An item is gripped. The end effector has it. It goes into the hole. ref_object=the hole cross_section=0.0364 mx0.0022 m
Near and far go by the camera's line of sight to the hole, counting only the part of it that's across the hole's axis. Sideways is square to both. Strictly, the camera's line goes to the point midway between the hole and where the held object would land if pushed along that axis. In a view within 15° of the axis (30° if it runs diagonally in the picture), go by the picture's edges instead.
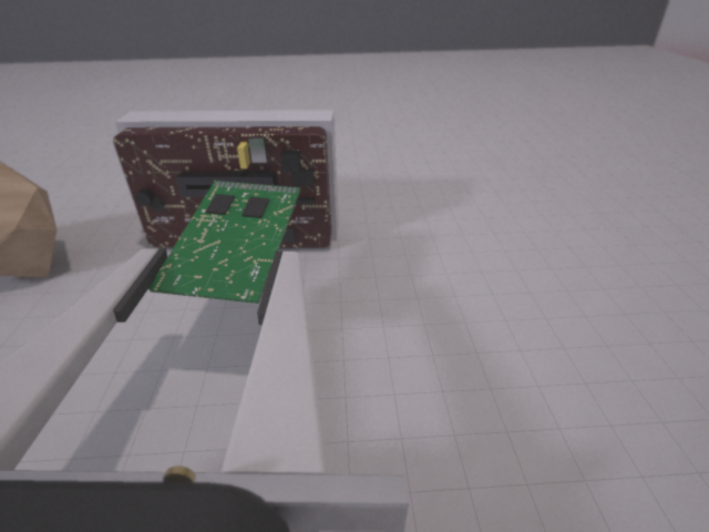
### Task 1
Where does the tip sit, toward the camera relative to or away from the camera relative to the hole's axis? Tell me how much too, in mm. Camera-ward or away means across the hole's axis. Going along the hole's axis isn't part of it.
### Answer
Toward, 17 mm
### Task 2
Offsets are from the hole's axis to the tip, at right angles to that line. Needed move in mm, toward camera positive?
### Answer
-17 mm
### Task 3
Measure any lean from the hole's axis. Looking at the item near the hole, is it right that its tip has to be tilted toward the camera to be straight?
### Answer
No
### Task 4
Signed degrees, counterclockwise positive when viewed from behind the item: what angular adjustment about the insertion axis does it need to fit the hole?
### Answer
+2
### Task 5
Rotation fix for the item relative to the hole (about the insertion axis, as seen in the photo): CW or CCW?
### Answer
CCW
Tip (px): [257, 185]
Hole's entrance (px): [225, 187]
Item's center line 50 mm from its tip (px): [214, 272]
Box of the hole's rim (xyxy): [185, 185, 265, 189]
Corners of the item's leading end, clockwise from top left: [215, 180], [299, 187], [300, 190], [215, 183]
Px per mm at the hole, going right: 2.3
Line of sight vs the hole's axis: 31°
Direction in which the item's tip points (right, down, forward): [0.13, -0.70, 0.70]
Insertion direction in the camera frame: [0.03, -0.58, 0.81]
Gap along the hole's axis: 15 mm
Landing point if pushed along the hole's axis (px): [264, 170]
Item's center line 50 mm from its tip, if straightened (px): [223, 253]
